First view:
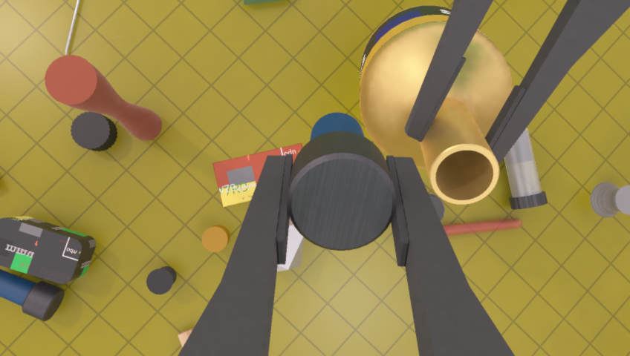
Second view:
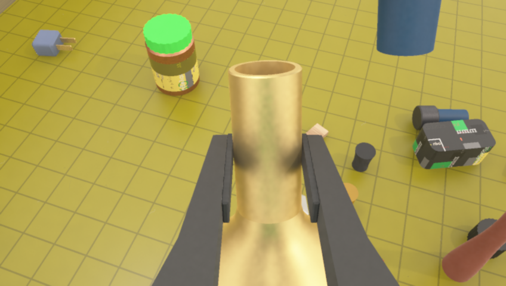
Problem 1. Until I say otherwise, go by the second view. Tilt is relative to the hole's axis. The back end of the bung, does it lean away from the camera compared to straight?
No
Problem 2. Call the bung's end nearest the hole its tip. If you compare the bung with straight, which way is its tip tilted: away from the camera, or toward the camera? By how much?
Away from the camera, 5 degrees
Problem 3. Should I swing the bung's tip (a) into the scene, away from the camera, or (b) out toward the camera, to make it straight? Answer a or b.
b
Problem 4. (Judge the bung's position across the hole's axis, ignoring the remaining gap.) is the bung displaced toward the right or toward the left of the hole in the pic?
toward the right
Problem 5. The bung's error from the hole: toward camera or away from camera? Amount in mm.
Away from camera, 12.8 mm.
